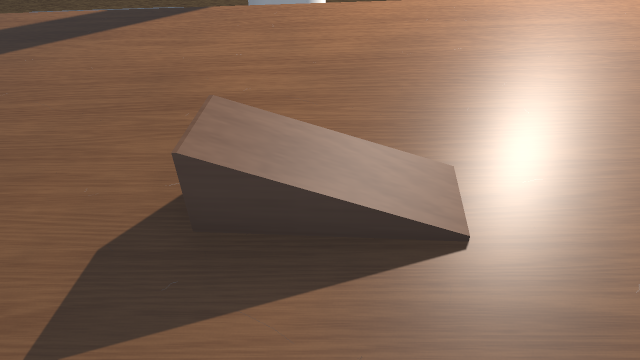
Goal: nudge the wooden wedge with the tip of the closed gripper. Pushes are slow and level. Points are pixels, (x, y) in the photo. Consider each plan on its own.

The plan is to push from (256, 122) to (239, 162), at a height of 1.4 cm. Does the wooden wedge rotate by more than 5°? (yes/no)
yes

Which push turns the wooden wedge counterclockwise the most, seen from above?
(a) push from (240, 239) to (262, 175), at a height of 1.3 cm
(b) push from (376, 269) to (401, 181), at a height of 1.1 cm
(b)

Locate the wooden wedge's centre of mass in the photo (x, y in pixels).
(293, 174)
